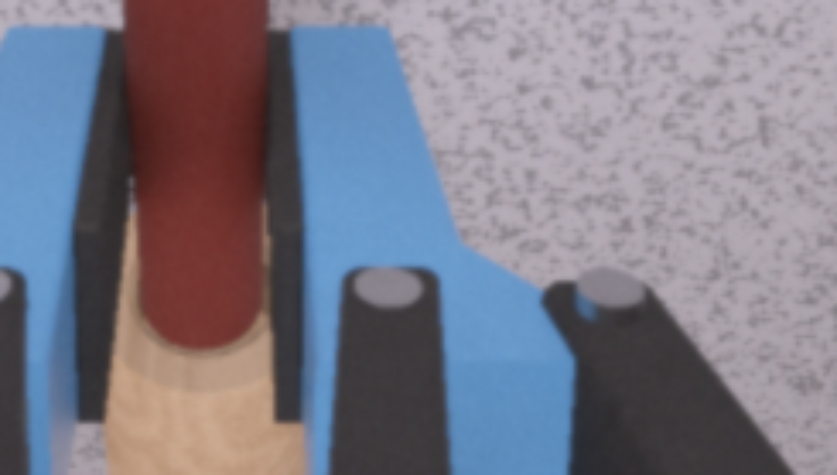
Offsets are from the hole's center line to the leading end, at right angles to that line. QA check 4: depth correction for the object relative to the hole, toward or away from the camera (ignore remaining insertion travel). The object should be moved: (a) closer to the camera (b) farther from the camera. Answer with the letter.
b
